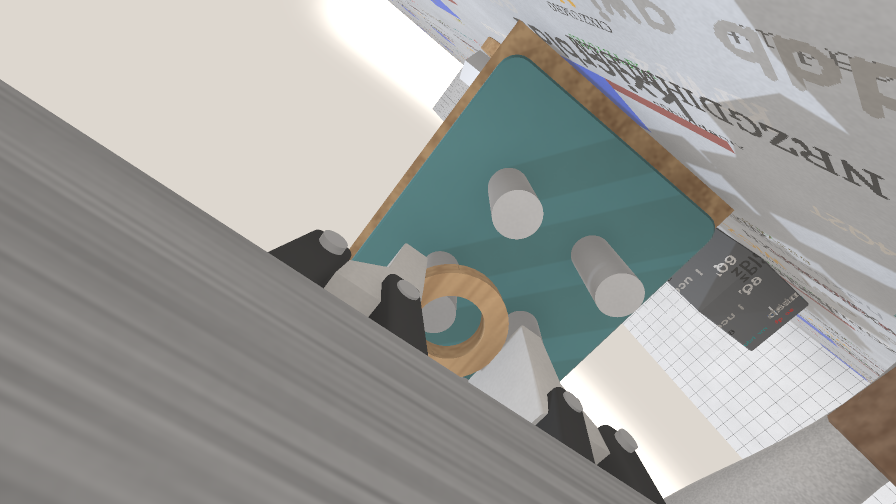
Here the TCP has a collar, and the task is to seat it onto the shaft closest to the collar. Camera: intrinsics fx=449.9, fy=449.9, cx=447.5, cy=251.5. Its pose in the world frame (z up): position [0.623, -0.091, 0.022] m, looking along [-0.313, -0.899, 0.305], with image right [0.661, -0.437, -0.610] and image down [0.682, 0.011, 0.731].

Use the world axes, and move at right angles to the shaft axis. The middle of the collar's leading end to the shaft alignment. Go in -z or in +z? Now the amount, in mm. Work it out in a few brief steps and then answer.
Move right ≈ -4.1 mm, along [0.75, -0.43, -0.50]
Move away from the camera ≈ 1.7 mm, along [0.44, -0.25, 0.86]
z: -4.1 × -0.5 + 1.7 × 0.86 = 3.5 mm
Final answer: 3.5 mm +z

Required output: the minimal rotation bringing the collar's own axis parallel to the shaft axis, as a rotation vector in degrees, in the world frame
[4, -2, 5]

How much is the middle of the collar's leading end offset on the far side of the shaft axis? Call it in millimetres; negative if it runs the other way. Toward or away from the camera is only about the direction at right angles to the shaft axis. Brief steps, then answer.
Leading end at (447, 316), shaft at (432, 312)
Gap along the axis ≈ 4.0 mm
Pushed straight on, it lands at (448, 309)
Its miss has a component of 5.6 px toward the camera
Scale that way ≈ 3.35 px/mm
Offset = 5.6 / 3.35 = 1.7 mm
Final answer: -1.7

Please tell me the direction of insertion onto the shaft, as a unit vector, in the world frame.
[-0.50, -0.87, 0.00]

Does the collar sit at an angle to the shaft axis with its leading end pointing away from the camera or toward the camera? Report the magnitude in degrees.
2 degrees away

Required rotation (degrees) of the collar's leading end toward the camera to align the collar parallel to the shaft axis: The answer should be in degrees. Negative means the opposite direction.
2

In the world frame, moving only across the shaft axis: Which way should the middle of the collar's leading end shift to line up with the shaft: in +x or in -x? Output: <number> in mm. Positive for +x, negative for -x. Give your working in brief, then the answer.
Move right ≈ -4.1 mm, along [0.75, -0.43, -0.50]
Move away from the camera ≈ 1.7 mm, along [0.44, -0.25, 0.86]
x: -4.1 × 0.75 + 1.7 × 0.44 = -2.3 mm
Final answer: -2.3

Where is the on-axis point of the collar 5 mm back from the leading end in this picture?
(449, 326)

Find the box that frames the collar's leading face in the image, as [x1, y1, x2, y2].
[390, 263, 503, 365]

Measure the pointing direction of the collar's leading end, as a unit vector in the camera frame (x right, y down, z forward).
[-0.08, -0.34, 0.94]

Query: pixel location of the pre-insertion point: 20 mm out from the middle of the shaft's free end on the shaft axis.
(425, 354)

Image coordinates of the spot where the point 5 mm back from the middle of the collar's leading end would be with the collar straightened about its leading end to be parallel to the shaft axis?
(446, 326)
